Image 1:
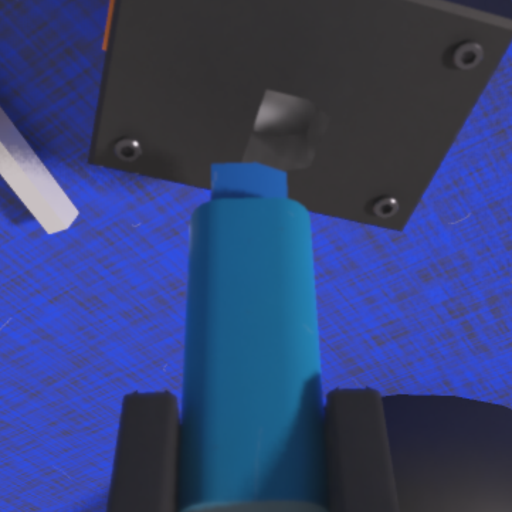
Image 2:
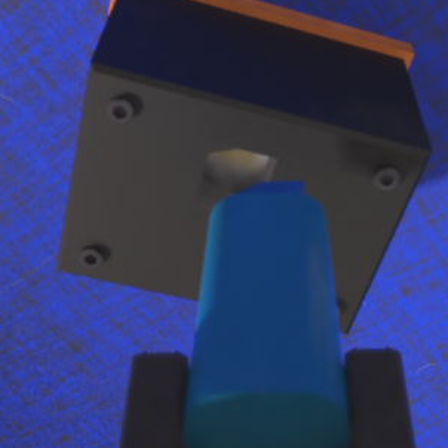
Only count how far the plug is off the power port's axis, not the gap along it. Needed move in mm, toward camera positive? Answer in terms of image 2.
-1.7 mm
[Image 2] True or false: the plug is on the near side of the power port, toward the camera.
True
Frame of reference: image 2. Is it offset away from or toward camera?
Toward
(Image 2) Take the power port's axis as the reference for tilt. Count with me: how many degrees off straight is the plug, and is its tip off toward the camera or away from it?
6 degrees, away from the camera.
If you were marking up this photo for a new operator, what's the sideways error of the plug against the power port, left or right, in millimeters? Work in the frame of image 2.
Right, 5.4 mm
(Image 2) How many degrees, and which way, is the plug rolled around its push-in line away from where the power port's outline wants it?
17° counterclockwise.
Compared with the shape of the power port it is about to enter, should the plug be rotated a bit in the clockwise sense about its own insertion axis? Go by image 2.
Yes
